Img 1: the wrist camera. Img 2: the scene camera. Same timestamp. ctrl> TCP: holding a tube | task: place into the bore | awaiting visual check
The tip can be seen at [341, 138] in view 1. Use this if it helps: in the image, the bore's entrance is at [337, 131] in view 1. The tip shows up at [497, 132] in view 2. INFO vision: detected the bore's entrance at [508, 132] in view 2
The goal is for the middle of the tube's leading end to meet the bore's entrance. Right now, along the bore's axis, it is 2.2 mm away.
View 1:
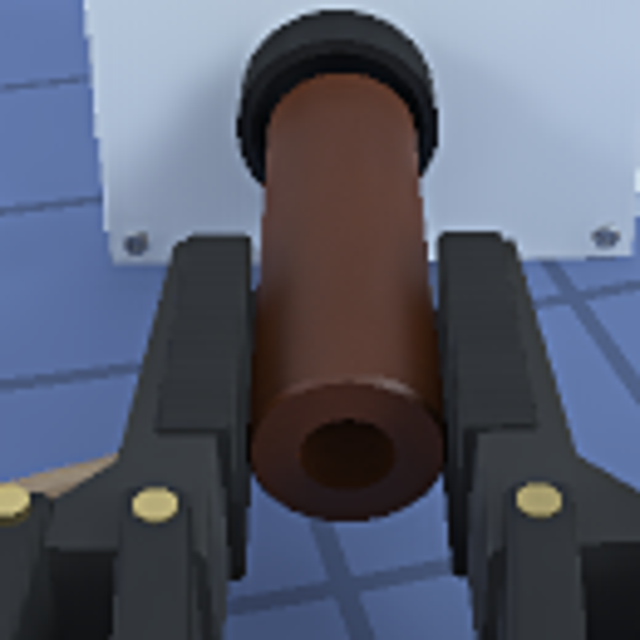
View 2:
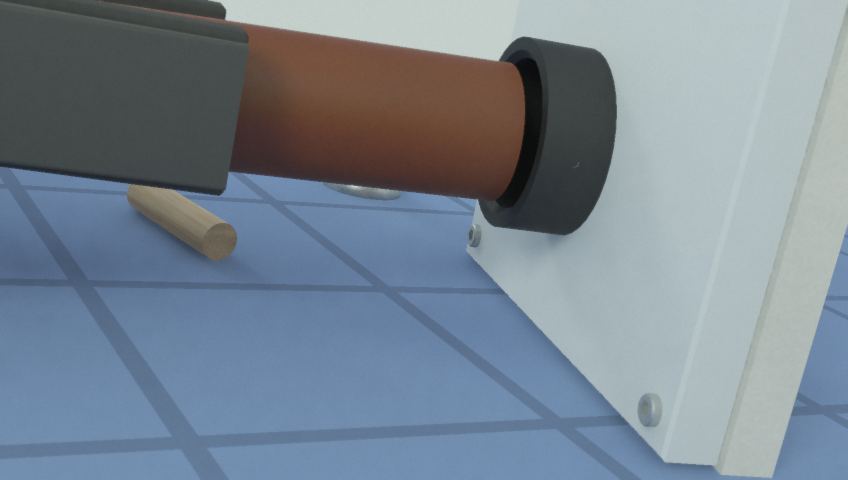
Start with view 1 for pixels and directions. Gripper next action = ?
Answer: It's lined up and straight, so push it straight in.
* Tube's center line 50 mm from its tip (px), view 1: [345, 321]
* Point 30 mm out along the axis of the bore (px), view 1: [338, 227]
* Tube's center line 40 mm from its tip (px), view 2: [271, 102]
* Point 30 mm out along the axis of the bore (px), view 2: [343, 107]
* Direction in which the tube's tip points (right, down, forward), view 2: [0.95, 0.09, 0.29]
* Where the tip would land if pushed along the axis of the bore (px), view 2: [509, 133]
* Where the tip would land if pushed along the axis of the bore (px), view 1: [341, 132]
